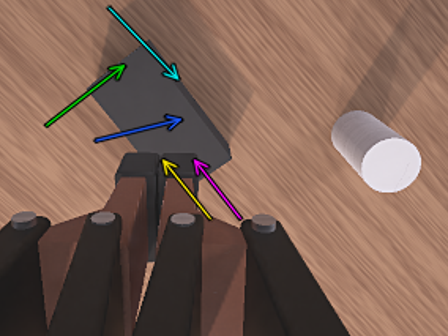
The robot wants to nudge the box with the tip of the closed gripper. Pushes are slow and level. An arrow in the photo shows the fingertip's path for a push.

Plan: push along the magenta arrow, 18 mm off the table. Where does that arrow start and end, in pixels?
From [240, 218] to [195, 160]

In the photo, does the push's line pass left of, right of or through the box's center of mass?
Through it

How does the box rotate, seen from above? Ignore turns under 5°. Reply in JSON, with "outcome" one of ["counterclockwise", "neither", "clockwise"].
{"outcome": "neither"}
